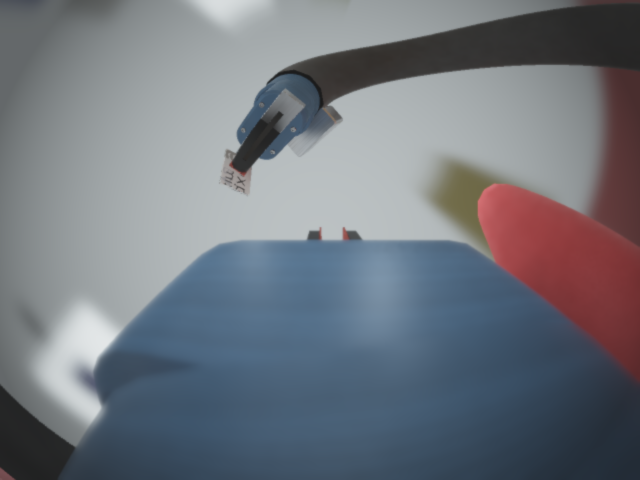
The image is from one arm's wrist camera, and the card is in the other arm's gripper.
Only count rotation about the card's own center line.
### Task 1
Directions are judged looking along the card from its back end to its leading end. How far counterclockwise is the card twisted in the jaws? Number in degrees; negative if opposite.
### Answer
9

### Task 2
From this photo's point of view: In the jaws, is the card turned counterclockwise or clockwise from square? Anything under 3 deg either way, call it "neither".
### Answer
Clockwise
